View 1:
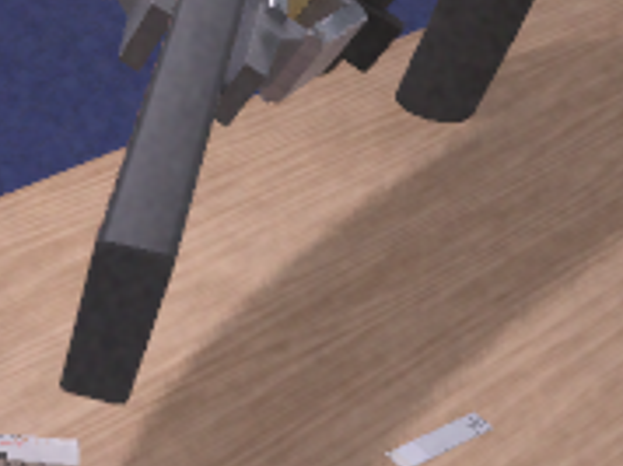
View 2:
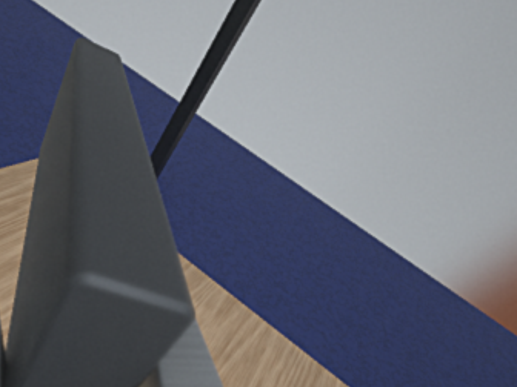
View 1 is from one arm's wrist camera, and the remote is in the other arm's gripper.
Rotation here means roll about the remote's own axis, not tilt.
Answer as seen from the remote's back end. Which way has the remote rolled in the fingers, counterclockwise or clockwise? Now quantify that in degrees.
Clockwise, 20 degrees
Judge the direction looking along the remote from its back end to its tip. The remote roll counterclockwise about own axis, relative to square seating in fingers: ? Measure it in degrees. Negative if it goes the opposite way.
-20
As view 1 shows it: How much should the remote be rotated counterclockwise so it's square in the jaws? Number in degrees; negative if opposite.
-20
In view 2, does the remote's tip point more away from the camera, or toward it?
Away
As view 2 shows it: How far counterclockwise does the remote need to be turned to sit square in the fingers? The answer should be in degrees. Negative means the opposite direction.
+20
